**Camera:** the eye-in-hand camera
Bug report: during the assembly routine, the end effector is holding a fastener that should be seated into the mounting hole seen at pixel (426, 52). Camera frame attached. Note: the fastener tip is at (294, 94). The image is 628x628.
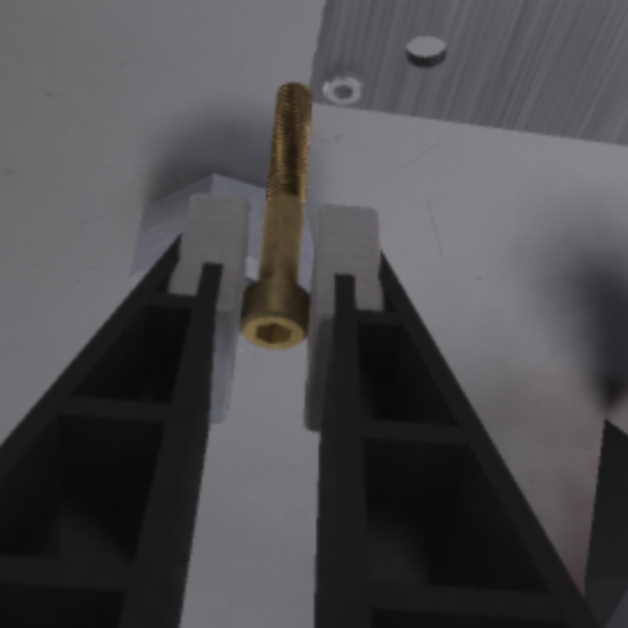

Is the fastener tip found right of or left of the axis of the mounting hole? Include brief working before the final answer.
Leading end at (294, 94), mounting hole at (426, 52)
Gap along the axis ≈ 5.0 mm
Pushed straight in, it lands at (296, 73)
Its miss has a component of 128.4 px left
Scale that way ≈ 6.12 px/mm
Offset = 128.4 / 6.12 = 21.0 mm
So: Left

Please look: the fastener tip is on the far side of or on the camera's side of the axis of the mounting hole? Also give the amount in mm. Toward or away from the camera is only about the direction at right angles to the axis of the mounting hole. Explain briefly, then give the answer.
Leading end at (294, 94), mounting hole at (426, 52)
Gap along the axis ≈ 5.0 mm
Pushed straight in, it lands at (296, 73)
Its miss has a component of 25.2 px away from the camera
Scale that way ≈ 4.46 px/mm
Offset = 25.2 / 4.46 = 5.7 mm
So: 5.7 mm to the far side

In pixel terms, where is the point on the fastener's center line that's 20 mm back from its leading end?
(286, 188)

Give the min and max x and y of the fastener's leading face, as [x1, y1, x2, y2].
[277, 81, 312, 106]

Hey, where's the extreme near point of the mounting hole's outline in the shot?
(427, 36)

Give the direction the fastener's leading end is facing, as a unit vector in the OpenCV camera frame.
[0.03, -0.73, 0.68]

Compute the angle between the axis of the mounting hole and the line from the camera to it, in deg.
43

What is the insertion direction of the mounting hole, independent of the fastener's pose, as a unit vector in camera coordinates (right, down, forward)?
[0.04, -0.73, 0.68]

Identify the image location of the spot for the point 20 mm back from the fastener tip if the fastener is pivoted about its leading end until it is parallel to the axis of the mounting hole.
(285, 188)
